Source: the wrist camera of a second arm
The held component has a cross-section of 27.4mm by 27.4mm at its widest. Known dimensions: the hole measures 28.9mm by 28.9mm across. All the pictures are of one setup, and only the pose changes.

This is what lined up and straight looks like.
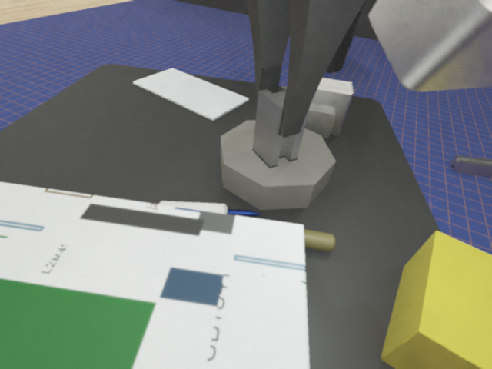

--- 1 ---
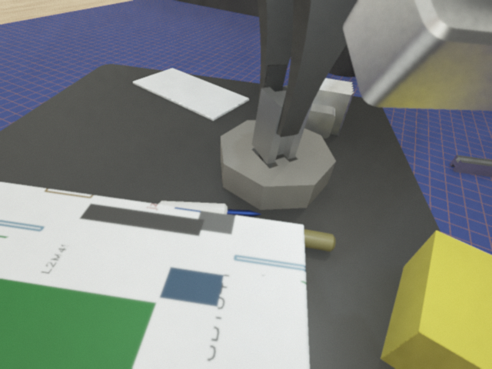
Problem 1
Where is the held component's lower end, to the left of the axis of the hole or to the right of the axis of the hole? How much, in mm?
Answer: left, 1.5 mm

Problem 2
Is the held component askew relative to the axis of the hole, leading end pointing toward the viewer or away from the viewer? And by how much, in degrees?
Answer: away, 1.4°

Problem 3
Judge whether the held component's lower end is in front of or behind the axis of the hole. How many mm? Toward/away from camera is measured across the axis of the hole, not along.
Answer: behind, 2.0 mm

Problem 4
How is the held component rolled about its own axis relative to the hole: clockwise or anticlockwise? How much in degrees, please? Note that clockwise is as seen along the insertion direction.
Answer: clockwise, 2.9°

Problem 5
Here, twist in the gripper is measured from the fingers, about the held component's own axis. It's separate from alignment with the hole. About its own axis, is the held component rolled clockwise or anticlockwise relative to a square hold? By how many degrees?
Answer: anticlockwise, 3.8°

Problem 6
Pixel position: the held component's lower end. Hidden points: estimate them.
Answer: [273, 150]

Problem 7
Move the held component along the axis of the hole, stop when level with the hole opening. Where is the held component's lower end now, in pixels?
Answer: [272, 152]

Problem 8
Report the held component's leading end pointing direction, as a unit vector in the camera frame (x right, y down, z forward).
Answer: [-0.12, 0.70, 0.70]

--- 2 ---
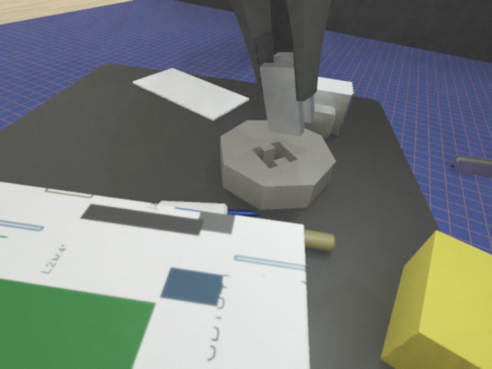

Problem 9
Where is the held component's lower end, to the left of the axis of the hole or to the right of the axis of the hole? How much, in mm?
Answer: right, 9.5 mm

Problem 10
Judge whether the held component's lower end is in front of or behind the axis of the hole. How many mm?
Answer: behind, 8.9 mm

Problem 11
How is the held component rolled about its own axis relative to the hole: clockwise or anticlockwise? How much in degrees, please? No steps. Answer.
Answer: anticlockwise, 27.7°

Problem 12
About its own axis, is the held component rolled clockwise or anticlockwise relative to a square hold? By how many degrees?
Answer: anticlockwise, 14.9°

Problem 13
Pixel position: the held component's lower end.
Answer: [291, 124]

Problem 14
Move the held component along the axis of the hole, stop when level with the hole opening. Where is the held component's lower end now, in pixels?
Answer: [286, 149]

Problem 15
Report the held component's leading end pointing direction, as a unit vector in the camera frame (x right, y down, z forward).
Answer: [0.18, 0.73, 0.65]

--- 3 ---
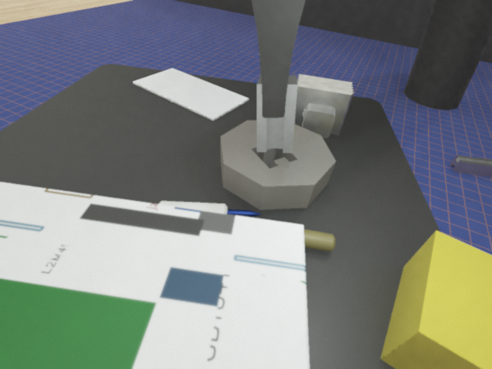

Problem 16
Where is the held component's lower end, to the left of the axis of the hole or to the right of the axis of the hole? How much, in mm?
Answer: left, 0.7 mm

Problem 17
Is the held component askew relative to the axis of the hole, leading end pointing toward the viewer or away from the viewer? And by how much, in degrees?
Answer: toward, 8.5°

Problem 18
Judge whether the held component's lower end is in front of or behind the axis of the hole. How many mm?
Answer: in front, 2.7 mm

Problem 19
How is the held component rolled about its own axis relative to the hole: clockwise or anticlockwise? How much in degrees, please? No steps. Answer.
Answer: clockwise, 37.1°

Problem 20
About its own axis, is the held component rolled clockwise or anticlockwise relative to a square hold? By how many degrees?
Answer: clockwise, 6.0°

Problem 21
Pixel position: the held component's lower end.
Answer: [275, 145]

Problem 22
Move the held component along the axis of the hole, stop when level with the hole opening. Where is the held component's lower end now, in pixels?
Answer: [273, 155]

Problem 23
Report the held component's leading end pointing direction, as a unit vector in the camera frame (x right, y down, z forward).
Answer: [0.02, 0.83, 0.55]

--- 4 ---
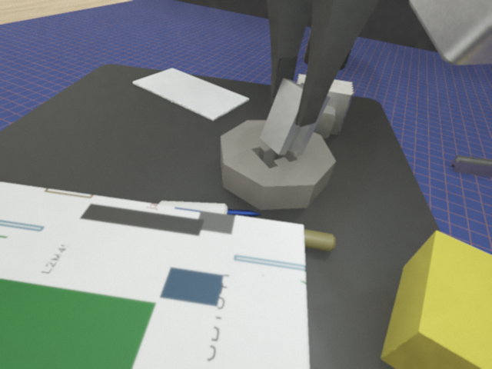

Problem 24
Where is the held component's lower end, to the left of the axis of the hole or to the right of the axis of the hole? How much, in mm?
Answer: right, 4.2 mm

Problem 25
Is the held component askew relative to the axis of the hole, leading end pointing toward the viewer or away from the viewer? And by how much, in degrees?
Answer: toward, 14.0°

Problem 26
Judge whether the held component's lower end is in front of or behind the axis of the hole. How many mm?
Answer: behind, 4.5 mm

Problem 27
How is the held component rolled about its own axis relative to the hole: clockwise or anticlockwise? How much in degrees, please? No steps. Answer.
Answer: anticlockwise, 0.6°

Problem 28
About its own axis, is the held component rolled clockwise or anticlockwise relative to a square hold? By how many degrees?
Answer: clockwise, 0.3°

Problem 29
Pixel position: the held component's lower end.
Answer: [280, 146]

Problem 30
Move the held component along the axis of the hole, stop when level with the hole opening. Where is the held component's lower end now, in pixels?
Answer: [279, 151]

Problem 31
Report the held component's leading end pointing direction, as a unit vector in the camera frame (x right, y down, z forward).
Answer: [-0.32, 0.81, 0.49]

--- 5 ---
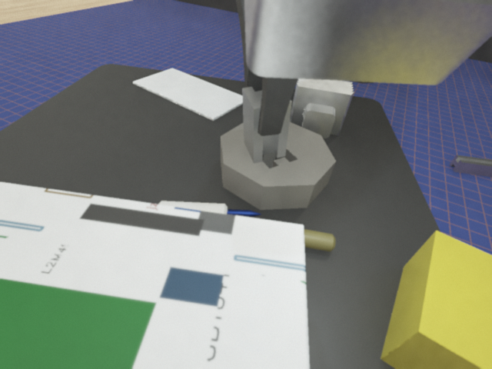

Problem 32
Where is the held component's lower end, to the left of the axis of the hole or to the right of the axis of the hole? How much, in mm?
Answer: left, 9.3 mm

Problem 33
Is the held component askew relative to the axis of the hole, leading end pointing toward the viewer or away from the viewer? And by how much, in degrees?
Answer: away, 7.3°

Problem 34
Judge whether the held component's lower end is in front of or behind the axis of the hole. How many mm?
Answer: behind, 0.4 mm

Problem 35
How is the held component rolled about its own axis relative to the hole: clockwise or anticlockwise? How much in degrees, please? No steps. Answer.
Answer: clockwise, 12.6°

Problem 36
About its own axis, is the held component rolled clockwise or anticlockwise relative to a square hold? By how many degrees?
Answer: clockwise, 0.3°

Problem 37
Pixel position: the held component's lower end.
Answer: [264, 148]

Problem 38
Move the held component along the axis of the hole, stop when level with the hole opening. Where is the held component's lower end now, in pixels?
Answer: [263, 151]

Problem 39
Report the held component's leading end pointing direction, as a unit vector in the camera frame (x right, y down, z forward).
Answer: [0.02, 0.65, 0.76]

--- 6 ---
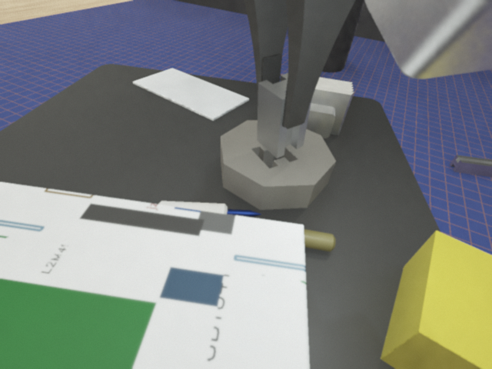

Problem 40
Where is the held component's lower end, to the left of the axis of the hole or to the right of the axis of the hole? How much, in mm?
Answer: right, 2.8 mm

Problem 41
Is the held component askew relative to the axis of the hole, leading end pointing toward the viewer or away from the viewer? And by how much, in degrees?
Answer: away, 5.3°

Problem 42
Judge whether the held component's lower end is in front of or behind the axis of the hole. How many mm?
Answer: behind, 2.7 mm

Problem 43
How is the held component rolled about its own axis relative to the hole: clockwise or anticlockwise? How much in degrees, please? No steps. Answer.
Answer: anticlockwise, 3.9°

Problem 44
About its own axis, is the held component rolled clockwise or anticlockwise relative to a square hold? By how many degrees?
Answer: anticlockwise, 3.7°

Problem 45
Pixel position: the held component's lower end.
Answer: [279, 143]

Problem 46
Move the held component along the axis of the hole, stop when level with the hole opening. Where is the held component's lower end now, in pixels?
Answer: [278, 152]

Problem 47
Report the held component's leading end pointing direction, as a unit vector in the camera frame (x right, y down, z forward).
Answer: [0.01, 0.68, 0.74]

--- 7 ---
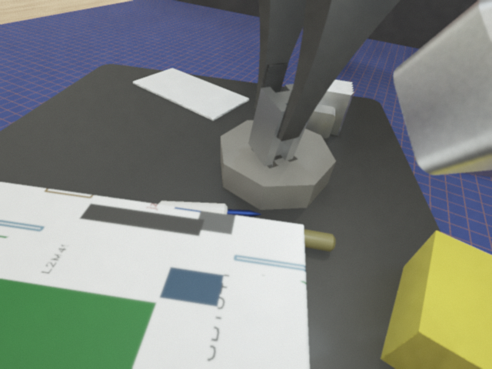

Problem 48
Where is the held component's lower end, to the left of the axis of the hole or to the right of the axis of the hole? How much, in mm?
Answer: left, 3.8 mm

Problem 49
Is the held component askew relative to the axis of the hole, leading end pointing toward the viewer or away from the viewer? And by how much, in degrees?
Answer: away, 6.0°

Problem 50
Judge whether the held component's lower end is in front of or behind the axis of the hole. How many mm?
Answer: in front, 5.2 mm

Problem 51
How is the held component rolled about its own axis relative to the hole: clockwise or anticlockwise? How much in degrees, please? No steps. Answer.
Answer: clockwise, 1.6°

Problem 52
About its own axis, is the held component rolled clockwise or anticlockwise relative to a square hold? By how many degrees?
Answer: 0.0°

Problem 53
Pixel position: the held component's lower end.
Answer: [270, 151]

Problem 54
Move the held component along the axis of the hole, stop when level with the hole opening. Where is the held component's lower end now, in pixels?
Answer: [269, 156]

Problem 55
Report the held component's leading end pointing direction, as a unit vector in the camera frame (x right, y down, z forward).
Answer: [-0.17, 0.63, 0.76]
